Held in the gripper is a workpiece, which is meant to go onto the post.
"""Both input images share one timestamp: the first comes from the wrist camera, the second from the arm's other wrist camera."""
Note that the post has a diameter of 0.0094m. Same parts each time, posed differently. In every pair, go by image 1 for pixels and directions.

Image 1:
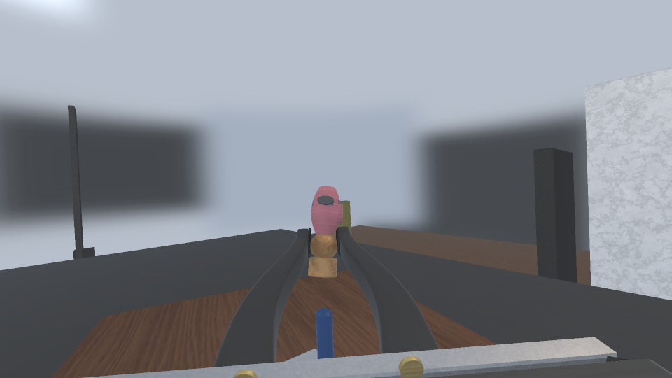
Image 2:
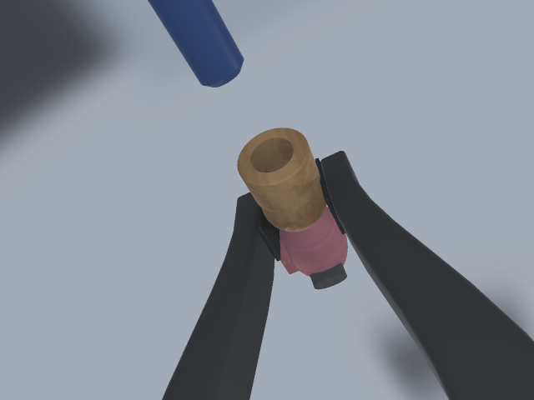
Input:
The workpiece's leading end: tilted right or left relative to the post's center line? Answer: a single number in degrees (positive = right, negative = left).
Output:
-6.0

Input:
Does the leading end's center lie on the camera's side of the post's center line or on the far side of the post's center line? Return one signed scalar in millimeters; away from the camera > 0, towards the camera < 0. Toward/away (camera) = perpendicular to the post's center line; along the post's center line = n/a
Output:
0.1

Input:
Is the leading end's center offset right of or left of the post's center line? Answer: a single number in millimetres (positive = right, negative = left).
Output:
0.0

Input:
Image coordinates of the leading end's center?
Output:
[322, 276]

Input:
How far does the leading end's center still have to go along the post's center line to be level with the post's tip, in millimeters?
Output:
19.6 mm

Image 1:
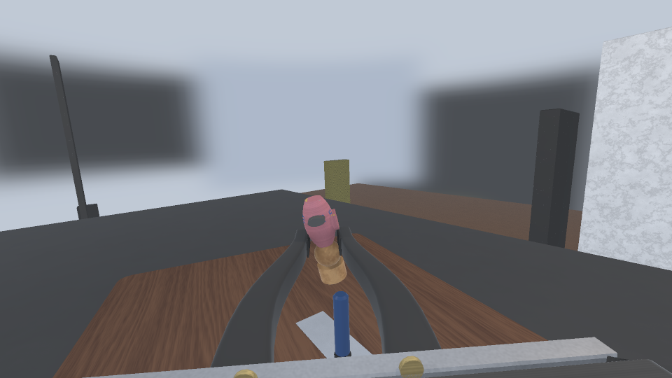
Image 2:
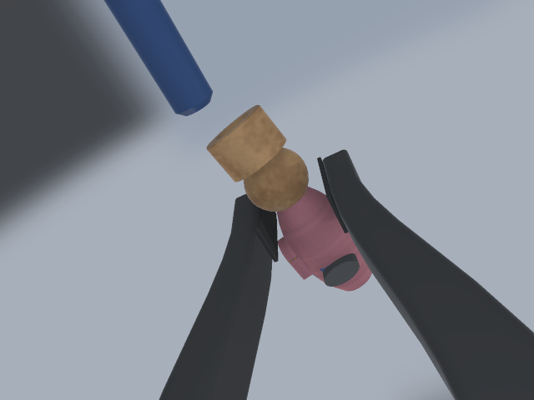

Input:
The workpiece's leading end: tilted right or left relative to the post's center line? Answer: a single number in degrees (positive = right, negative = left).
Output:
11.2

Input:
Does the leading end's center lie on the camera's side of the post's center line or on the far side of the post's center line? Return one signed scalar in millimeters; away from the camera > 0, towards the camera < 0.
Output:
5.7

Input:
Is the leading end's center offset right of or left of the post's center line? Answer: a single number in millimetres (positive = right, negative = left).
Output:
-3.6

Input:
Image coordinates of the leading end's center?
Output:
[334, 276]

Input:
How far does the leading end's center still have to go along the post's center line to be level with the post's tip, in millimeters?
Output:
8.6 mm

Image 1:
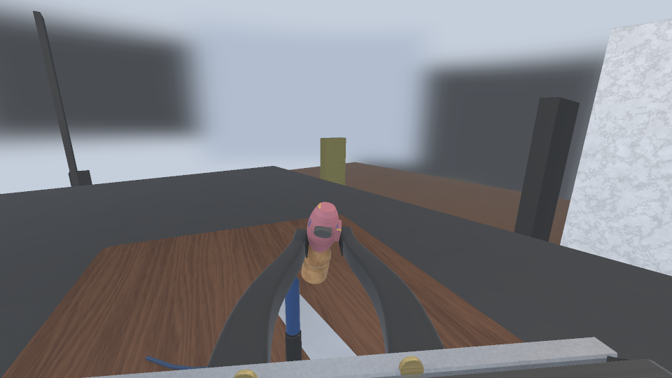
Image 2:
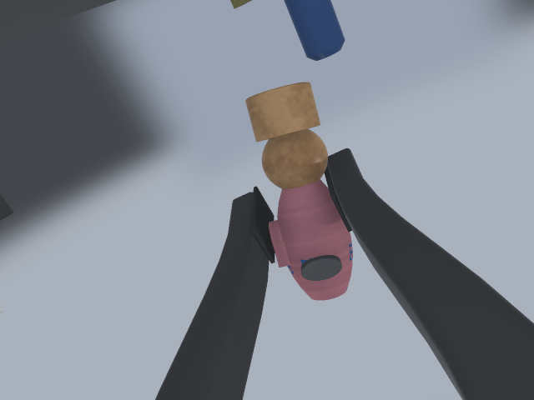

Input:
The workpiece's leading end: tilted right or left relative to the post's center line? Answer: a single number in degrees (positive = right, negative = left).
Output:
-7.2

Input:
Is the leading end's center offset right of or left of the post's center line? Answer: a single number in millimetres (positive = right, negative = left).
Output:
14.1

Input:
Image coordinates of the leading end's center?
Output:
[314, 274]

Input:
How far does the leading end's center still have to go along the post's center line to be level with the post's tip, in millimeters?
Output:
3.0 mm
